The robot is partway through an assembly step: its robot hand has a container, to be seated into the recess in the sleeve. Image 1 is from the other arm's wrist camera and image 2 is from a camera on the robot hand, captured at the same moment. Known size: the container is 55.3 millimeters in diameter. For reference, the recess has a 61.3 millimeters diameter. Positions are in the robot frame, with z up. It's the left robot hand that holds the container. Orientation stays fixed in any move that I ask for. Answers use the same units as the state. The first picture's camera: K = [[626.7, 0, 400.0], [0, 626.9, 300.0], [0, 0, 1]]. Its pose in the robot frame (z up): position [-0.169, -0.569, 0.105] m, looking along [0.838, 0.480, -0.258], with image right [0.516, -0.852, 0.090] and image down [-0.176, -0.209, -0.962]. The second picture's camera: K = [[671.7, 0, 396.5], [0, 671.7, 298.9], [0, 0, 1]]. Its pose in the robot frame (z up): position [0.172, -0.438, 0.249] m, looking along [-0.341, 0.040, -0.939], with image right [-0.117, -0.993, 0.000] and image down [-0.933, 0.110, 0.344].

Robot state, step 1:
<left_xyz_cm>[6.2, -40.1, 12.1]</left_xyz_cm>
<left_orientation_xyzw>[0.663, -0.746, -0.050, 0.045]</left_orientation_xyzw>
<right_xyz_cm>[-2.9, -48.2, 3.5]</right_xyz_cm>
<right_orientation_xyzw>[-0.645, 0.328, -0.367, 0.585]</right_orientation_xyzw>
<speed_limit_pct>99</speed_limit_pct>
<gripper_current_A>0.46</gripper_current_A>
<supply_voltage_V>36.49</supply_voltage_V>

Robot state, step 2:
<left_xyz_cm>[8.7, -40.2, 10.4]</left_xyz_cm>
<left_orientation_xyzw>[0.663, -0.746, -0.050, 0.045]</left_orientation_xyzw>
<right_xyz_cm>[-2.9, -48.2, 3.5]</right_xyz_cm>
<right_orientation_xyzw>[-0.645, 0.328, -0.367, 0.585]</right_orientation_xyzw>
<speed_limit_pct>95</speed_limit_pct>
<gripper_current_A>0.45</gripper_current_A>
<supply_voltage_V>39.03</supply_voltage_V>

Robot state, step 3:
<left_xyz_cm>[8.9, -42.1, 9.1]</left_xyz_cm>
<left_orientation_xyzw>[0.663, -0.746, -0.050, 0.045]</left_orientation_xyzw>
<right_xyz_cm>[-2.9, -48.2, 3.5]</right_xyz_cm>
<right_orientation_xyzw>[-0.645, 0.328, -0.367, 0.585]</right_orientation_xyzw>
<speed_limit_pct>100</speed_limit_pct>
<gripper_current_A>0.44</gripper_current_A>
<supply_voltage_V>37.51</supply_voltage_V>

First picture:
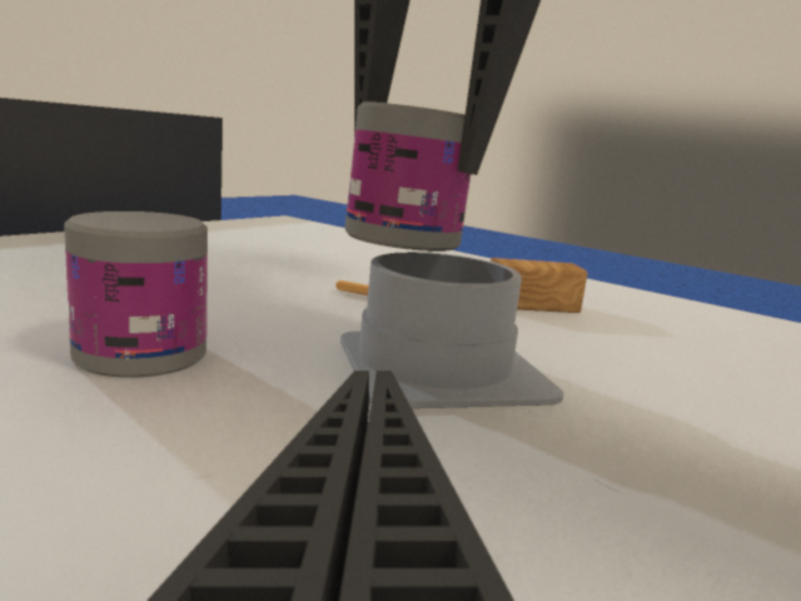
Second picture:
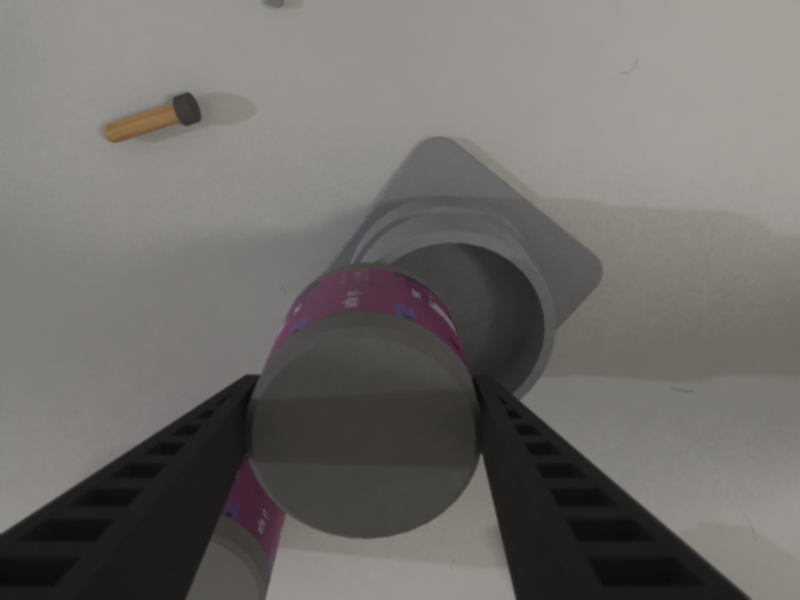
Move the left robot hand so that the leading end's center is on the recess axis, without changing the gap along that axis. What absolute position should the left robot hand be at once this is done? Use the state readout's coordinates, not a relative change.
[8.7, -44.7, 9.1]
